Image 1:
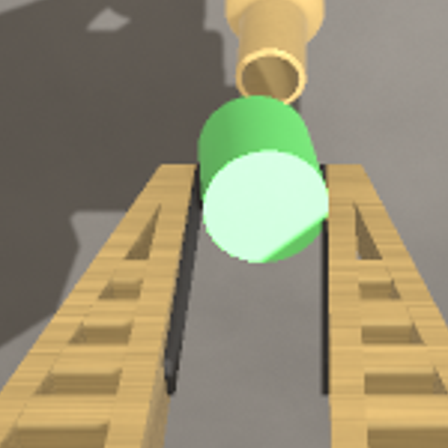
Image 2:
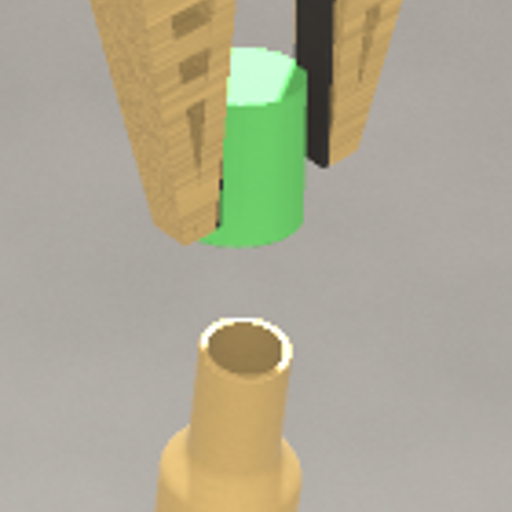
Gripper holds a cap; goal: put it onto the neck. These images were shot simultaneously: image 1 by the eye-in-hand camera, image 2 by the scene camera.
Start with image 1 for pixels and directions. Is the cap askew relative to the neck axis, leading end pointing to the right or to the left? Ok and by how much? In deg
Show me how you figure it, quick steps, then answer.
Leading end at [254, 146]
10 mm back along its center line: [261, 181]
If it were straight, that would be at [250, 198]
The difference has a component of 9.4 px to the right
At about 8.22 px/mm, that's 9.4 / 8.22 = 1.1 mm
Its rear end leans asin(1.1 / 10) = 6° that way, so its leading end points to the left
Answer: Left, 6 degrees

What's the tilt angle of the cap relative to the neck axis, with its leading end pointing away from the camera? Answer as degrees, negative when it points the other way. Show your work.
If it were straight, the cap would be seen about 39° from end-on
It's seen about 25° from end-on
Its rear end leans 39 - 25 = 14° nearer to the camera, so its leading end points further from the camera
Answer: 14

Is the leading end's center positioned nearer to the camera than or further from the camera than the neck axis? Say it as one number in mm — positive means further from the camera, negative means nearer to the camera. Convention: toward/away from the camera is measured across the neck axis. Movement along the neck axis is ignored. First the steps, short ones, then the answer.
Image 1: leading end at [254, 146], neck at [270, 79]
Image 2: leading end at [235, 218], neck at [245, 348]
Let g be the gap along the axis, d the offset away from image 1's camera, and s the offset to the right in image 1
s ≈ -1.6 mm
In image 1 it looks 8.8 mm out along the axis: 0.58 g + 0.82 d + 0.01 s = 8.8
In image 2 it looks 13.7 mm out along the axis: 0.72 g - 0.5 d + 0.47 s = 13.7
Solving: g = 18.5 mm, d = -2.3 mm
Answer: -2.3
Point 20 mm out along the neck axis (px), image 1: [265, 168]
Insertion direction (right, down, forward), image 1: [0.00, -0.64, 0.77]
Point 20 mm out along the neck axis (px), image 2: [261, 214]
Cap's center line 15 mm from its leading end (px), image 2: [237, 92]
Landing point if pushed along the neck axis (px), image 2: [221, 341]
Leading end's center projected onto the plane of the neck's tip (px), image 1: [260, 66]

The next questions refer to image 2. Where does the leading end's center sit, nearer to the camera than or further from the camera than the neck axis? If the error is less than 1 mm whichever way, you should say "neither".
neither

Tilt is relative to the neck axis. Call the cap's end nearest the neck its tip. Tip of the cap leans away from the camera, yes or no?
No

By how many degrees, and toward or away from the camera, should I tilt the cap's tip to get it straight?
15 degrees, away from the camera.
